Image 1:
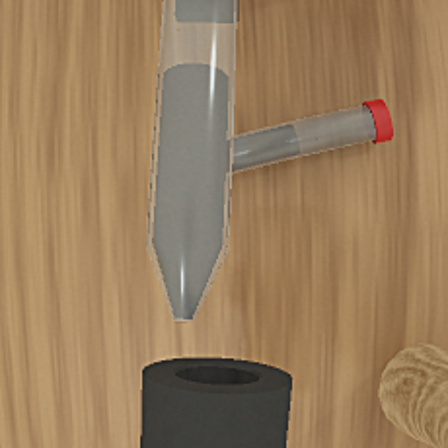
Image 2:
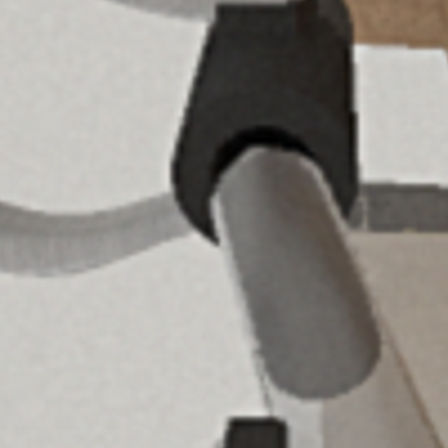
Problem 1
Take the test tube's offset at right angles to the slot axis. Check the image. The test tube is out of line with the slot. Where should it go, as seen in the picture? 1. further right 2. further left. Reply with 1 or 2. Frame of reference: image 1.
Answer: 1

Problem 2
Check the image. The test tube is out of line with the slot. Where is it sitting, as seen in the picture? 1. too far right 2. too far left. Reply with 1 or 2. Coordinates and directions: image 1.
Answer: 2

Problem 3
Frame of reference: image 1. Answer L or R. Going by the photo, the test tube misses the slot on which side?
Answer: L

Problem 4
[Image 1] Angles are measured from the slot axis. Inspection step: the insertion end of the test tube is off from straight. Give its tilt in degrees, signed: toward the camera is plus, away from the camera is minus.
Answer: 11.3°

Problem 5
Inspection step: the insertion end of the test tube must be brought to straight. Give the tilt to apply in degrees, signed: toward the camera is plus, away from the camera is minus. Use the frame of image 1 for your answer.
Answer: -11.3°
